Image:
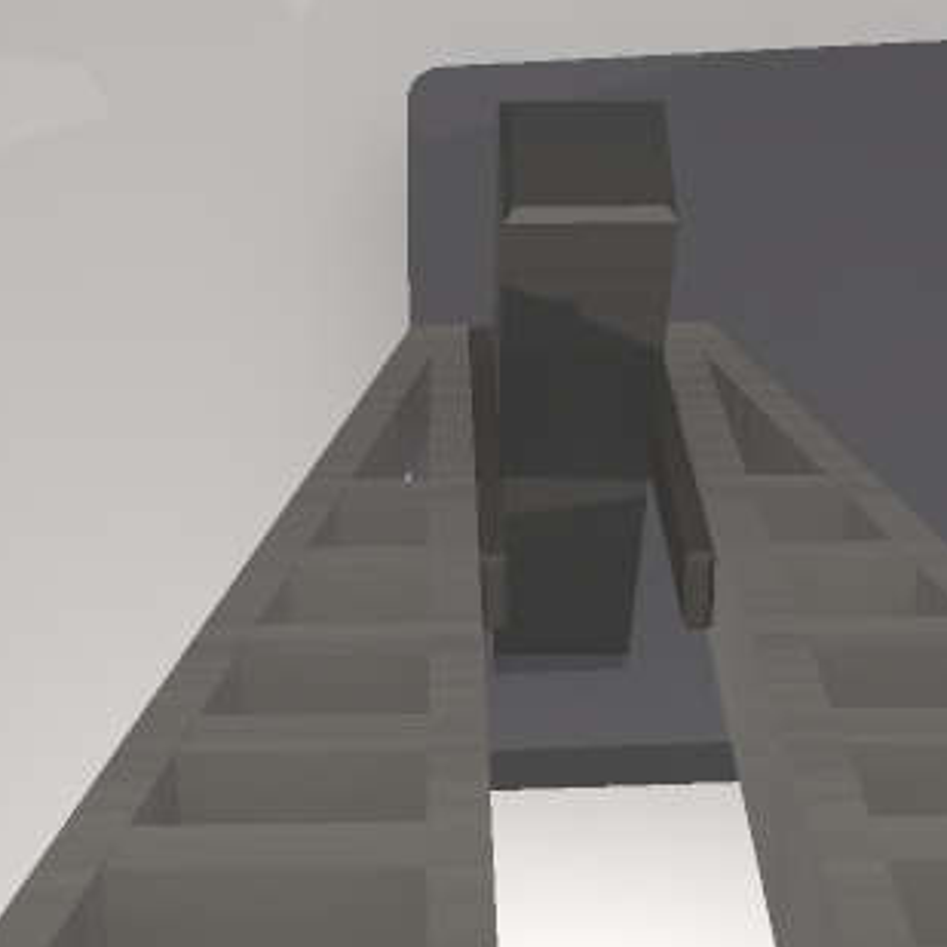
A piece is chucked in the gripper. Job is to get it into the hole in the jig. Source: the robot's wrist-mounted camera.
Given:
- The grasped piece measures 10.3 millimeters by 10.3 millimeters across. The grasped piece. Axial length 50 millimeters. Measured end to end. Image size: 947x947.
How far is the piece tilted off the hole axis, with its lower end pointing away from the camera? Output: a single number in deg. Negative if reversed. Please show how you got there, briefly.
If it were straight, the piece would be seen about 21° from end-on
It's seen about 32° from end-on
Its tail end leans 32 - 21 = 11° farther from the camera, so its lower end points closer to the camera
Answer: -11
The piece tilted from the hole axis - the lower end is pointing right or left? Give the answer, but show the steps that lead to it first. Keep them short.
Lower end at (557, 599)
30 mm back along its center line: (572, 357)
If it were straight, that would be at (549, 432)
The difference has a component of 27.6 px right
At about 15.1 px/mm, that's 27.6 / 15.1 = 1.8 mm
Its tail end leans asin(1.8 / 30) = 3° that way, so its lower end points left
Answer: left
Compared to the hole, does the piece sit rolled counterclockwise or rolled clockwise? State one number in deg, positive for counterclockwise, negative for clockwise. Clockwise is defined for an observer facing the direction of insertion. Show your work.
Across its lower end, its midline runs from (499, 600) to (614, 598)
Matched to the hole, that would run from (499, 600) to (614, 598)
So it's rolled about 0°
Answer: 0
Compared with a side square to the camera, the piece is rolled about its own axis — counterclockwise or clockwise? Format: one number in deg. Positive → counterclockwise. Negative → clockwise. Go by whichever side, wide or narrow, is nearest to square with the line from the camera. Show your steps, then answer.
Across its lower end, its midline runs from (499, 600) to (614, 598)
Square to the camera, that would run from (500, 594) to (614, 604)
So it's rolled about 6° counterclockwise
Answer: 6
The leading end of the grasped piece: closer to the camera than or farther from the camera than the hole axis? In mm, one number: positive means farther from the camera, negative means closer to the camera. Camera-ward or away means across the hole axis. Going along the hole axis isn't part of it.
-1.3
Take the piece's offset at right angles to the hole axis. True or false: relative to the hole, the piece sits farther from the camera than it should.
False
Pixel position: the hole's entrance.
(557, 606)
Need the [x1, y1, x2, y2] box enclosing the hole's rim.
[489, 540, 627, 674]
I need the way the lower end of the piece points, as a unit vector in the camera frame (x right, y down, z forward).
[0.00, 0.73, 0.69]
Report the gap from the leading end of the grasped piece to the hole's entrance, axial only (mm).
4.9
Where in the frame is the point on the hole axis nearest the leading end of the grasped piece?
(556, 583)
